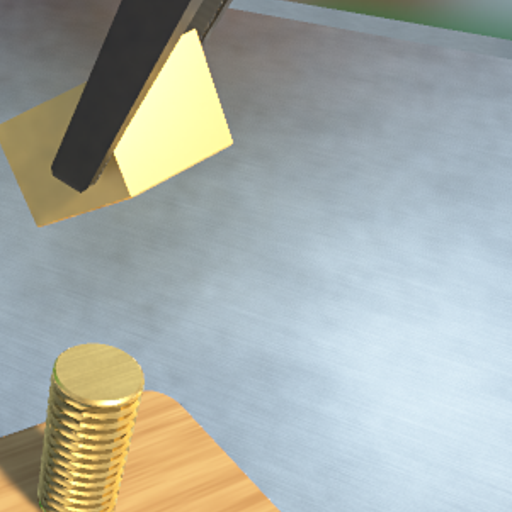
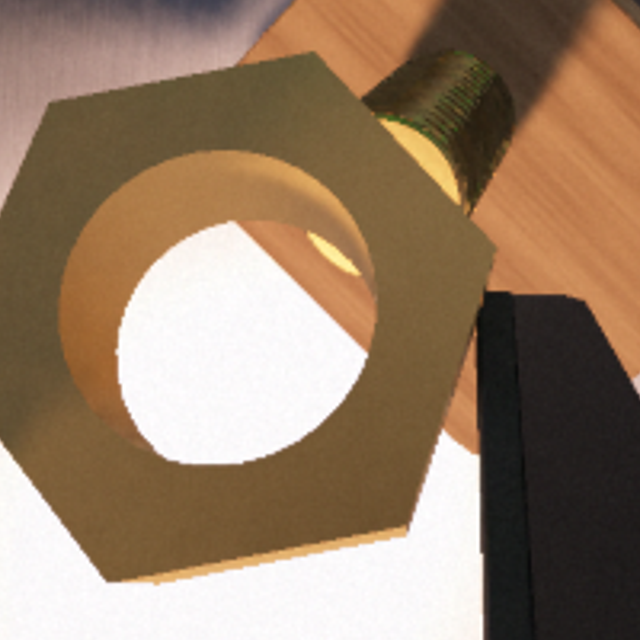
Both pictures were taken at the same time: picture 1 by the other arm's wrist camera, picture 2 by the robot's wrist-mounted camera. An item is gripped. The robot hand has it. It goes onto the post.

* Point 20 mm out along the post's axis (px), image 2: [329, 257]
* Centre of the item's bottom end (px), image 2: [249, 348]
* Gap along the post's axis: 43 mm
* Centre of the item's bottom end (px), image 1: [130, 179]
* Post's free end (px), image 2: [377, 200]
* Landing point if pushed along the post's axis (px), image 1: [97, 370]

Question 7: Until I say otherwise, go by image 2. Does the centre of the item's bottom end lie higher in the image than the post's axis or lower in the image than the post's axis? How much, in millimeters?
0 mm
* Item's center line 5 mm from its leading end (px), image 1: [119, 150]
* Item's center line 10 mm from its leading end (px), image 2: [231, 322]

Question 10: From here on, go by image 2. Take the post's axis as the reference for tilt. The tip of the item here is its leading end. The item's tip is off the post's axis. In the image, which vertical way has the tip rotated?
Down

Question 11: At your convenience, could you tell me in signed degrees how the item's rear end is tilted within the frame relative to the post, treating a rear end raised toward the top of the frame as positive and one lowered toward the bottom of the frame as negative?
+33°
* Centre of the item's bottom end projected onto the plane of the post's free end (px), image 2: [377, 198]
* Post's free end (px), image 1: [98, 371]
